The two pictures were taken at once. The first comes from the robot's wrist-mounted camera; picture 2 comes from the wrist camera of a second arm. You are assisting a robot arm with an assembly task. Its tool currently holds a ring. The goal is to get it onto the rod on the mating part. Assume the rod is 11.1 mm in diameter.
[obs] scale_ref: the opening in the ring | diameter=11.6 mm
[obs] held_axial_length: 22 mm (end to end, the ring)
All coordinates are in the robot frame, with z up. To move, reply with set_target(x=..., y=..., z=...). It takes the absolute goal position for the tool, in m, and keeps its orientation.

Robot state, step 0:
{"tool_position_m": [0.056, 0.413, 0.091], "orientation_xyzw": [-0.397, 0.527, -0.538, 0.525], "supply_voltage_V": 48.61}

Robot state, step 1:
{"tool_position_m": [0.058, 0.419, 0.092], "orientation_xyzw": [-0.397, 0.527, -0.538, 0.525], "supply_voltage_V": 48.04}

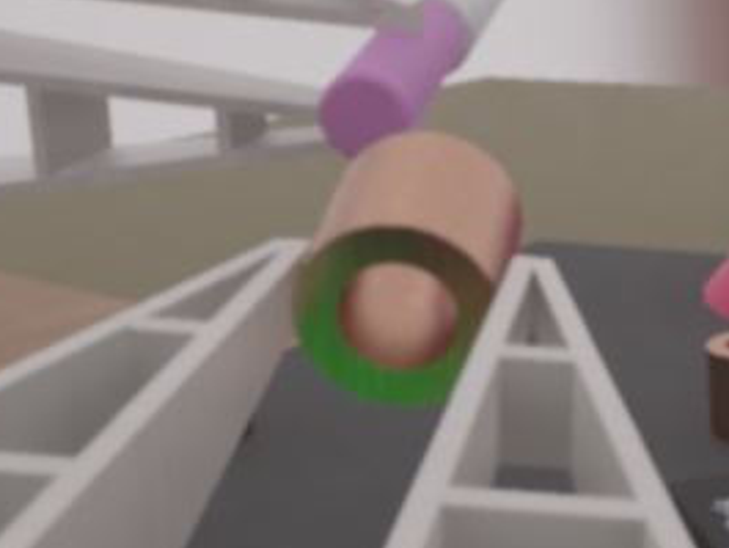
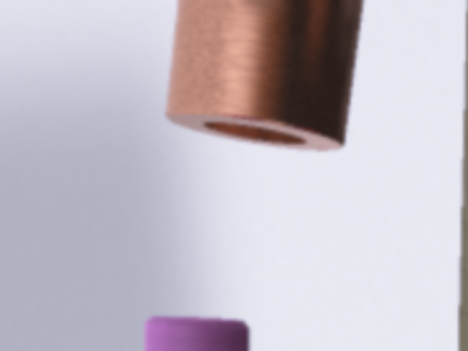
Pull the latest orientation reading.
[-0.397, 0.527, -0.538, 0.525]

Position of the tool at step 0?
[0.056, 0.413, 0.091]

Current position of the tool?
[0.058, 0.419, 0.092]
